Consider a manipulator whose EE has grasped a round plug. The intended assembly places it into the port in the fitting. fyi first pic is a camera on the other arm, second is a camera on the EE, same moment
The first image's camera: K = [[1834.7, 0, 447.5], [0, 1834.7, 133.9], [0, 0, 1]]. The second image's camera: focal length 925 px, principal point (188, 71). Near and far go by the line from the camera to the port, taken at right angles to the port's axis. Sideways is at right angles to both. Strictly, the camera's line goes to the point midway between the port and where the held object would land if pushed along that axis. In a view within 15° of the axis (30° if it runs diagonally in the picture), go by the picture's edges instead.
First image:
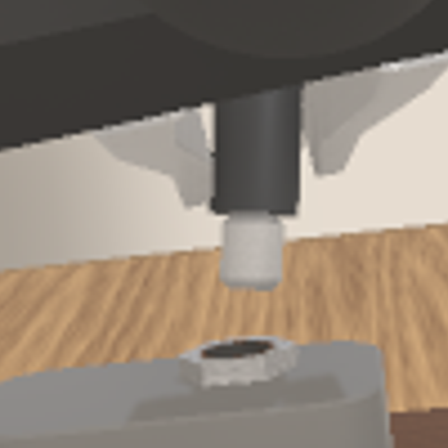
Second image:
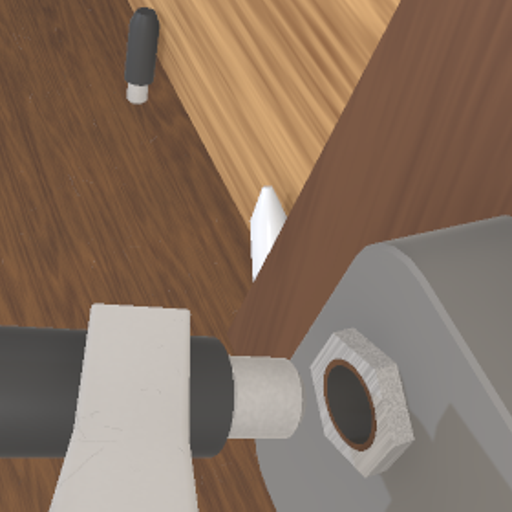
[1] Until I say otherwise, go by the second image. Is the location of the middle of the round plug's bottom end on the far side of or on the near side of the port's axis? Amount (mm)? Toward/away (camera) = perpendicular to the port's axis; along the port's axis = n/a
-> near side, 2.6 mm
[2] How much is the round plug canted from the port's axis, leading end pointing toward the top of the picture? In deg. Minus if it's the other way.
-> -14.5
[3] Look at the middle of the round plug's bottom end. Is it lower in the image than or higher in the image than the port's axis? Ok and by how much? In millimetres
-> higher, 3.2 mm
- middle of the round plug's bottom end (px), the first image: (250, 289)
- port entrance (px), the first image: (237, 349)
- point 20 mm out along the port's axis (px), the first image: (225, 243)
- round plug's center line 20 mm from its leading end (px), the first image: (255, 182)
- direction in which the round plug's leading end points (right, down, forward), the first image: [-0.03, 0.99, -0.10]
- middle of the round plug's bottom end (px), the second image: (292, 398)
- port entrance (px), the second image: (348, 404)
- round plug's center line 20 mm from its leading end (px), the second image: (171, 394)
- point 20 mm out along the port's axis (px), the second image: (237, 438)
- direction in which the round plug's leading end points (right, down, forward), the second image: [0.92, 0.15, 0.37]
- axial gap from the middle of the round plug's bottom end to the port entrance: 10.6 mm
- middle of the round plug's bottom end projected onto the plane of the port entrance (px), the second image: (350, 381)
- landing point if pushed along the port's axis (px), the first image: (256, 345)
